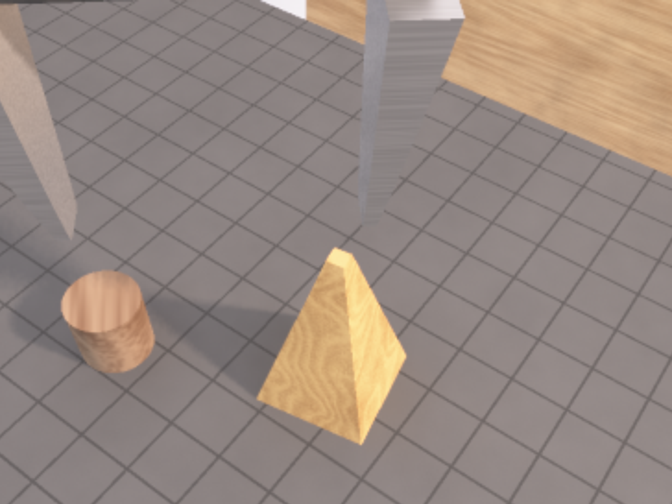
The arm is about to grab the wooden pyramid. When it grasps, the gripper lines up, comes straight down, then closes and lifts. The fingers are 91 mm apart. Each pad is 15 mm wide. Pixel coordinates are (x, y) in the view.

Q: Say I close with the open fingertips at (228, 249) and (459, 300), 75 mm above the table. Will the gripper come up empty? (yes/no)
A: no
